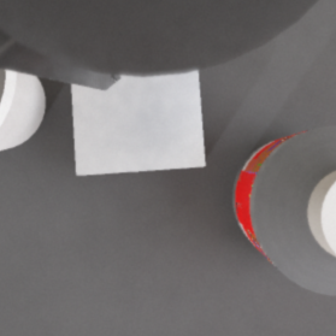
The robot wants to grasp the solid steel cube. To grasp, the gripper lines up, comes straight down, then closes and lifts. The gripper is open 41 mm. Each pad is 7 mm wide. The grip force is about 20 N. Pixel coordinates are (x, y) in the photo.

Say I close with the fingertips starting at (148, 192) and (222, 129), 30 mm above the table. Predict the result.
It slips out as the fingers close.
